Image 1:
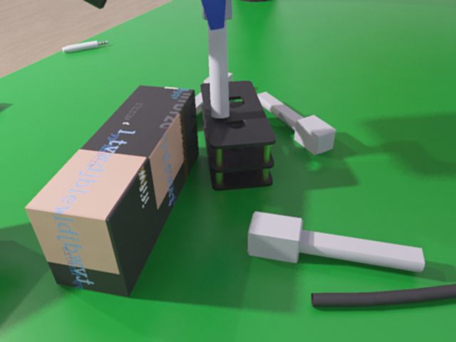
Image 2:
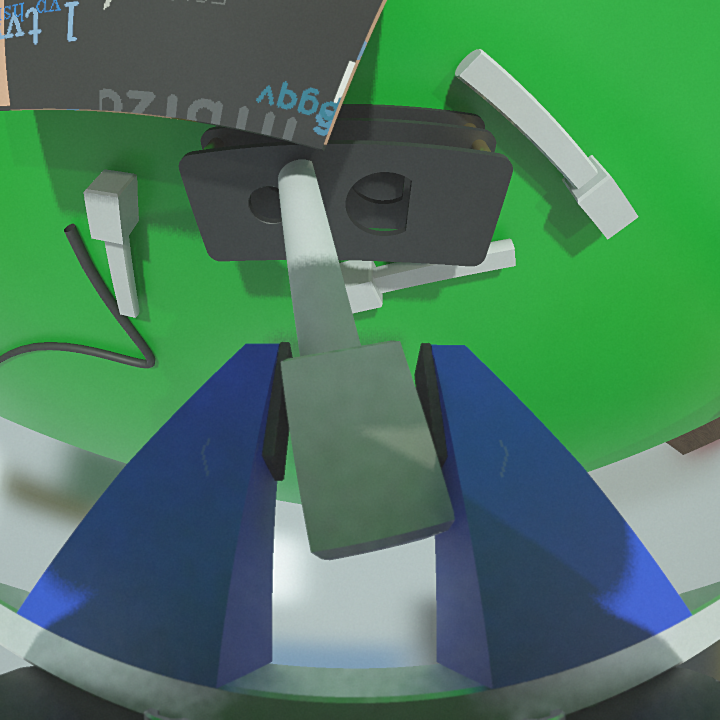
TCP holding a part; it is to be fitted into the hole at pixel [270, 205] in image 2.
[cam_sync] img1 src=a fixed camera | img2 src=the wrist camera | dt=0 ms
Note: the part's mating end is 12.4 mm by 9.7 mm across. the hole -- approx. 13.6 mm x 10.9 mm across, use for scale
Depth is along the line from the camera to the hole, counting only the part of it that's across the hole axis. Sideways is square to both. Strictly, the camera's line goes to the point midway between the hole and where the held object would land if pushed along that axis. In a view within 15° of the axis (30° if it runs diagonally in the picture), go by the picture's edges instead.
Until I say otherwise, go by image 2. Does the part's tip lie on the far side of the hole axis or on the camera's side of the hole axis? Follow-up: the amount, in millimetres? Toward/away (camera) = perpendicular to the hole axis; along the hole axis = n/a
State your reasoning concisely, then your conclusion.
Image 2: tip at (300, 178), hole at (270, 205)
Image 1: tip at (220, 116), hole at (236, 123)
Let g be the gap along the axis, d the offset away from image 2's camera, and s the offset to the right in image 2
s ≈ 5.6 mm
In image 2 it looks -10.0 mm out along the axis: 0.59 g + 0.81 d - 0.03 s = -10.0
In image 1 it looks 5.1 mm out along the axis: 0.87 g - 0.12 d + 0.48 s = 5.1
Solving: g = 1.0 mm, d = -12.9 mm
Answer: Camera's side, 12.9 mm

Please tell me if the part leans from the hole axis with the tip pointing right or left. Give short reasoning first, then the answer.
Tip at (300, 178)
50 mm back along its center line: (328, 314)
If it were straight, that would be at (262, 317)
The difference has a component of 61.8 px right
At about 5.43 px/mm, that's 61.8 / 5.43 = 11.4 mm
Its rear end leans asin(11.4 / 50) = 13° that way, so its tip points left
Answer: Left
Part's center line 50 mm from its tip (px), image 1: (217, 40)
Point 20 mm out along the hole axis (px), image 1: (236, 96)
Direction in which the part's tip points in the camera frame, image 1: [0.03, 0.92, 0.38]
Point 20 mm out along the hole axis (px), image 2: (255, 248)
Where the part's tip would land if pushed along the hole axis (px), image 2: (300, 176)
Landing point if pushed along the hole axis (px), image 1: (220, 117)
